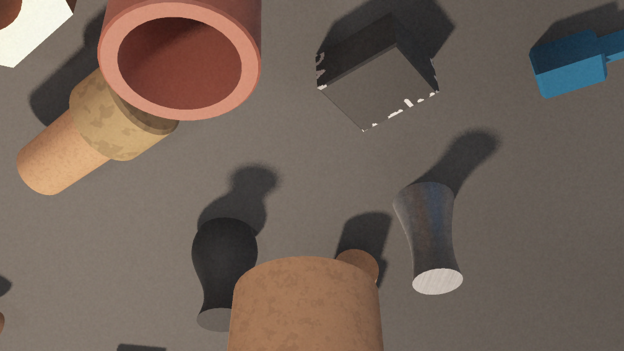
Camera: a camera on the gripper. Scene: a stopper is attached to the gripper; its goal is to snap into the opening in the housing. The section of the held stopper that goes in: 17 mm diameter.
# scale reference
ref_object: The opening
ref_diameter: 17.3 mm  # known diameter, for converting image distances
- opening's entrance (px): (180, 66)
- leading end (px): (306, 296)
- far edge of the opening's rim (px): (182, 109)
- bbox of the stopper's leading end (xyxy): [234, 256, 378, 330]
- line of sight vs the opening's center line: 42°
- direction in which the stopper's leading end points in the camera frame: [0.00, -0.77, 0.64]
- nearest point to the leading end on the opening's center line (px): (154, 298)
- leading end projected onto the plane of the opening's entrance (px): (296, 66)

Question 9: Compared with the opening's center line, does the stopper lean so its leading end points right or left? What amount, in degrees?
right, 3°

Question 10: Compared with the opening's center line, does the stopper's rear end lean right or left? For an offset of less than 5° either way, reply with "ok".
ok

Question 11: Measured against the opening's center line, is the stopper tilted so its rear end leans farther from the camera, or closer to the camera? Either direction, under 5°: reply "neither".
neither
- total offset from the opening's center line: 16.4 mm
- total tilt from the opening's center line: 3°
